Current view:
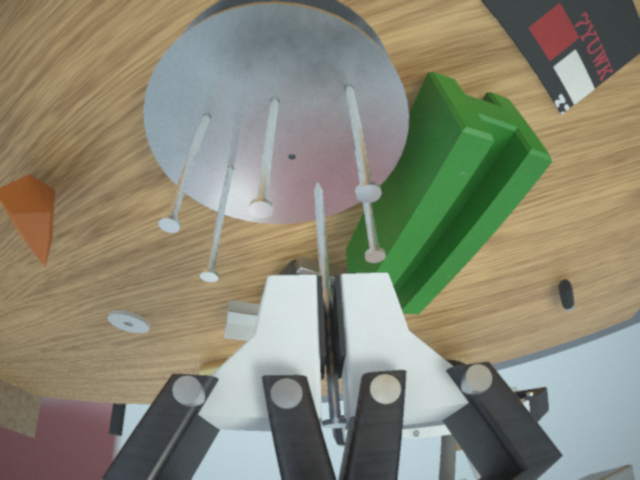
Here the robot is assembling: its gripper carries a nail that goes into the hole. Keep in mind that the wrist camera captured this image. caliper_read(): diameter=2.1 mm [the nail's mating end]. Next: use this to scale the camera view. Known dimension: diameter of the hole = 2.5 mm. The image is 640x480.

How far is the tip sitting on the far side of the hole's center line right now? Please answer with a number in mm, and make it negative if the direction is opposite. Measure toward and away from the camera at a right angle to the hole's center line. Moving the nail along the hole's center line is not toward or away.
-4

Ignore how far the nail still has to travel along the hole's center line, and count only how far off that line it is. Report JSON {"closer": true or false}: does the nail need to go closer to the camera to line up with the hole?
{"closer": false}

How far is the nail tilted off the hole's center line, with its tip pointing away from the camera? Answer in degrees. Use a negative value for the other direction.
2

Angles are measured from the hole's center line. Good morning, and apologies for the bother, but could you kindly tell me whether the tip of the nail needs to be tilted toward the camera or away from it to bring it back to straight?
Toward

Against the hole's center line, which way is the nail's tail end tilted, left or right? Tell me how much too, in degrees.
1° right

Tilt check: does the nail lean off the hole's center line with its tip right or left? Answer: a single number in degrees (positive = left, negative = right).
1
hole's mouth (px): (292, 156)
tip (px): (317, 182)
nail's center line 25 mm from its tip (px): (323, 255)
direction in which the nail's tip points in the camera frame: [-0.05, -0.77, 0.64]
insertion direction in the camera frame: [-0.03, -0.79, 0.61]
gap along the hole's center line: 16 mm
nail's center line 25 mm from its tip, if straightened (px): (320, 258)
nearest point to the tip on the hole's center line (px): (290, 191)
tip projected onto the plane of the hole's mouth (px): (316, 147)
